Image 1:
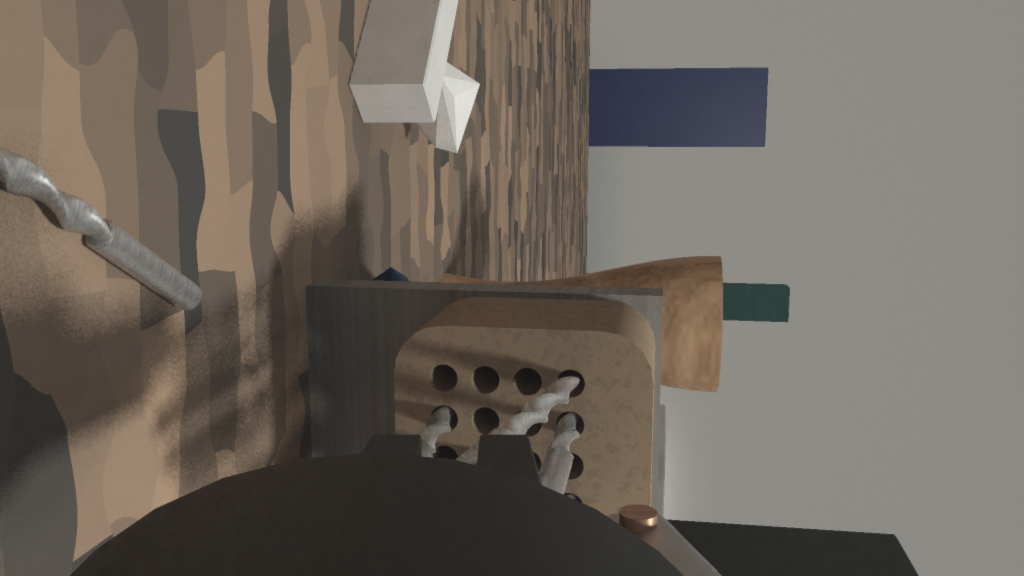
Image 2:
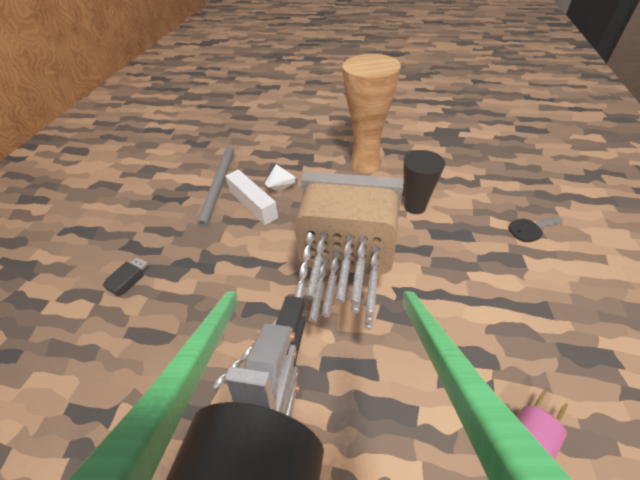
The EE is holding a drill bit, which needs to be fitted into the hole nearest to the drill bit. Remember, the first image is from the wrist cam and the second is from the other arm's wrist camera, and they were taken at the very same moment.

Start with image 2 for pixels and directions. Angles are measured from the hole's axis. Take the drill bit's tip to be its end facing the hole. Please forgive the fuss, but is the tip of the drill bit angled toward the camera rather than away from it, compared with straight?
Yes

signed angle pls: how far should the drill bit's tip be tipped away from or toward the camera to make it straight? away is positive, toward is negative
+11°

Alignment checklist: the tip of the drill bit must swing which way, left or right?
right

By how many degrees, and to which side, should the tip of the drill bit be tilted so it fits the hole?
3° to the right

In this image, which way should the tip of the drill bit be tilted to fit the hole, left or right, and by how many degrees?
Right, 3 degrees
